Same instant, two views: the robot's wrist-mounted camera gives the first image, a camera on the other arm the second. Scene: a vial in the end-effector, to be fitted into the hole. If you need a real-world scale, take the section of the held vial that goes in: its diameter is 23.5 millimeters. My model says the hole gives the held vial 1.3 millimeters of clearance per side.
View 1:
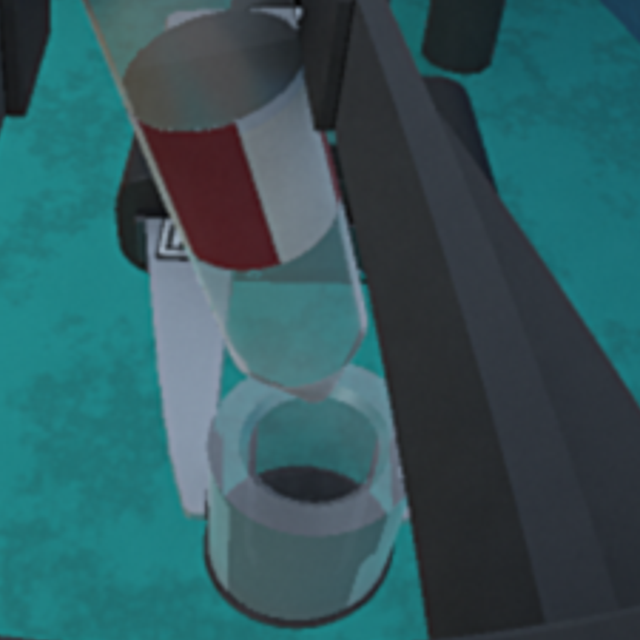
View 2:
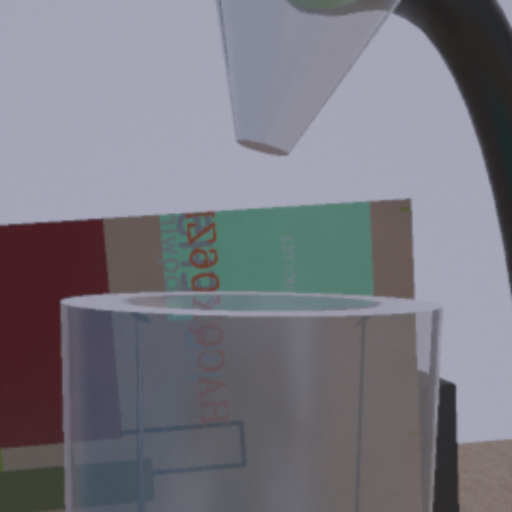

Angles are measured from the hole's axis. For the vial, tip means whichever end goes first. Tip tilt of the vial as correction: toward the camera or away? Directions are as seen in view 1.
As correction, the tip should be tilted 6.1° toward the camera.
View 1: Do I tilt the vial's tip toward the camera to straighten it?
Yes.
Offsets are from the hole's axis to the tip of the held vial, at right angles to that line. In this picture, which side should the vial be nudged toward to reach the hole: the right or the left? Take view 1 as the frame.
It should be nudged toward the right.
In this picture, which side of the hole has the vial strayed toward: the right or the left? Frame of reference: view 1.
It has strayed toward the left.
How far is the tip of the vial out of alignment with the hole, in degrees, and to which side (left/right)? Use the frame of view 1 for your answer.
12.4 degrees, right
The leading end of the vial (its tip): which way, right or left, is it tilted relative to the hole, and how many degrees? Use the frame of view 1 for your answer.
Right, 12.4°
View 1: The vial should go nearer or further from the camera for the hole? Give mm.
Nearer, 1.3 mm.
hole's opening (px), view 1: (315, 442)
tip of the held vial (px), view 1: (316, 389)
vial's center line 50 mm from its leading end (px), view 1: (260, 215)
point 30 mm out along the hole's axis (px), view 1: (328, 352)
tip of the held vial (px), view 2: (262, 148)
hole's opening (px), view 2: (251, 301)
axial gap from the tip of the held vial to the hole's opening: 16.7 mm
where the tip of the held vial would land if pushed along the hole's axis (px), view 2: (259, 302)
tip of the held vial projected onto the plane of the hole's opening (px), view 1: (309, 436)
